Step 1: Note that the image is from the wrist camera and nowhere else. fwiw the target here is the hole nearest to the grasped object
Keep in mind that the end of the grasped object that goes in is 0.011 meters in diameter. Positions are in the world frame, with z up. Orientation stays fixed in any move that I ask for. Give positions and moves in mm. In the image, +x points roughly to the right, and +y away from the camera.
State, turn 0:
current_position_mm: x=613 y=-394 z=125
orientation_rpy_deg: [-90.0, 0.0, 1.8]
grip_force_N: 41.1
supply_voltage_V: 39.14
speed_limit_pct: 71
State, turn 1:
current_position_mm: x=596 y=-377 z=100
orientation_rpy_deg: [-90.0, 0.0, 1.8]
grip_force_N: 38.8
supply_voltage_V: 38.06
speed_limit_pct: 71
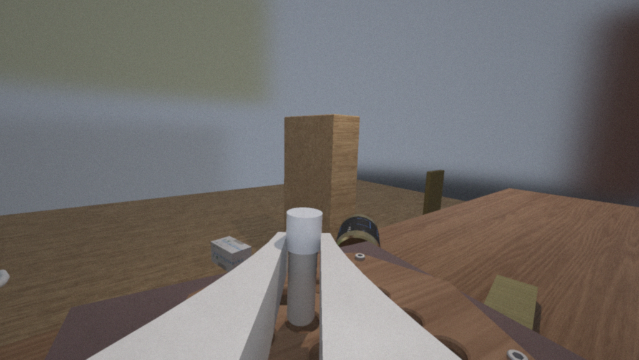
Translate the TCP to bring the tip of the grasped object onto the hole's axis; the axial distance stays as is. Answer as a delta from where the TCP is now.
x=1 y=1 z=0

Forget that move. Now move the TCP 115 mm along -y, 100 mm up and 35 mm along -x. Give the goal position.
x=561 y=-492 z=200

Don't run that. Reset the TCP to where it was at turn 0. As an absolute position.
x=613 y=-394 z=125
